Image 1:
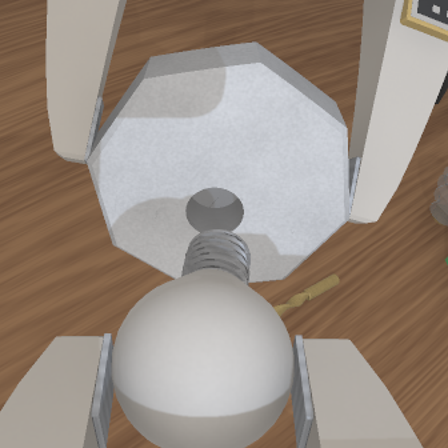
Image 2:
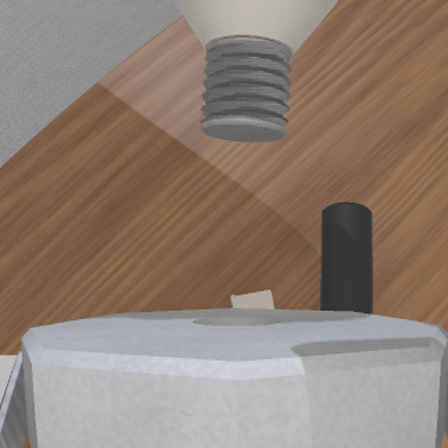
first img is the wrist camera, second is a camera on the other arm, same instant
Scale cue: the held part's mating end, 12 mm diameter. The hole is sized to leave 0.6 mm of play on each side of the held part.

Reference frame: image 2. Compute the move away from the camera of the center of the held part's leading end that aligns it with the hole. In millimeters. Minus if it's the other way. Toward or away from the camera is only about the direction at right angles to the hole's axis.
8.0

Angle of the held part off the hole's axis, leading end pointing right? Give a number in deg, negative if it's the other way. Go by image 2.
-4.5

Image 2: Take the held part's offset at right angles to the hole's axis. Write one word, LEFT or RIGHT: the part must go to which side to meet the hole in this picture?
LEFT

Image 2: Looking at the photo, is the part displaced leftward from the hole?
No

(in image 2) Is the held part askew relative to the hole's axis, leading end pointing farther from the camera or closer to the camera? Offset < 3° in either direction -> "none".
none
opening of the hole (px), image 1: (214, 212)
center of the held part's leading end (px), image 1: (218, 253)
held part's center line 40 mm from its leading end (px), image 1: (193, 433)
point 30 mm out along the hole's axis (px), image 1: (213, 300)
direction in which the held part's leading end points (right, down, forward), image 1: [0.13, -0.71, 0.69]
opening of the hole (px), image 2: (237, 321)
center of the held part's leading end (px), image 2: (243, 133)
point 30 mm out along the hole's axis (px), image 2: (235, 118)
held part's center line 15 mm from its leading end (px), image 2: (250, 31)
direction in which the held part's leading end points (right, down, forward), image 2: [-0.07, 0.99, 0.14]
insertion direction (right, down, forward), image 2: [0.01, 0.99, 0.15]
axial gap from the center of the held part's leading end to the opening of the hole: 26.0 mm
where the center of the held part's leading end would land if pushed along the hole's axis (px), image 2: (245, 327)
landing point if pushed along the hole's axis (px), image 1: (218, 182)
